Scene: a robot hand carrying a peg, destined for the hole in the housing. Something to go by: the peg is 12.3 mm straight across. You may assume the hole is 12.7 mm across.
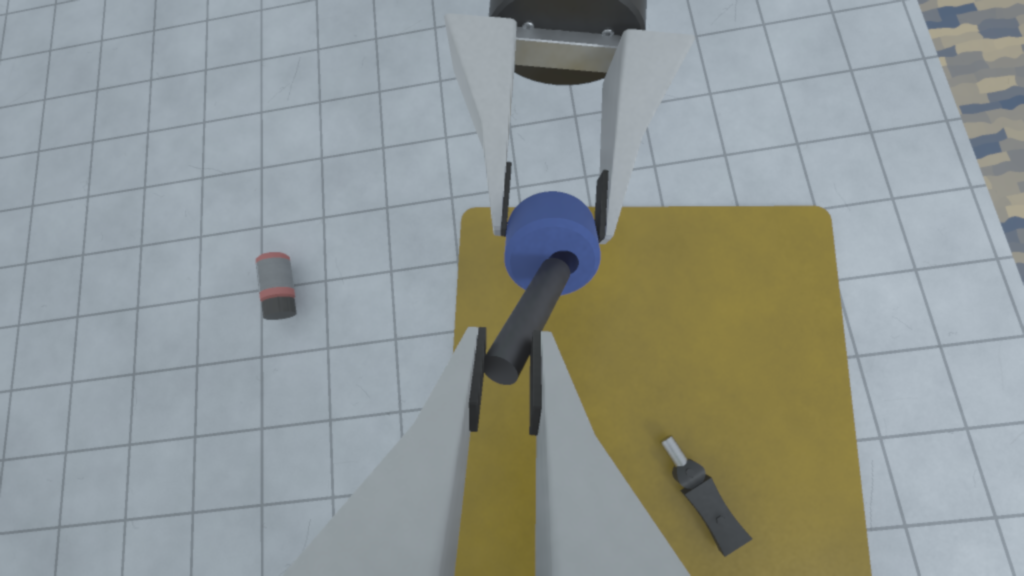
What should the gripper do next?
Swing the peg's back end 20° to the right and 4° away from the viewer, pivoting on its tip. Shift the peg 0.3 cm to the right and 0.2 cm toward the viewer. Then push it straight in.

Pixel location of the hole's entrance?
(562, 263)

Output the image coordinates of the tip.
(555, 271)

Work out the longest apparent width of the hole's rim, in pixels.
32 px

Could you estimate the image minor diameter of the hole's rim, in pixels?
26 px

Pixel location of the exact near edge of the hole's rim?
(562, 250)

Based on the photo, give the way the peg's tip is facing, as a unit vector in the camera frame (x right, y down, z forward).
[0.38, -0.57, 0.73]

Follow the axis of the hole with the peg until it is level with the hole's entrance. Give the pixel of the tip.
(555, 267)

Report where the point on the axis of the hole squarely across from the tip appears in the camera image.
(563, 266)

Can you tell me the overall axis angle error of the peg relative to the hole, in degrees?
20°
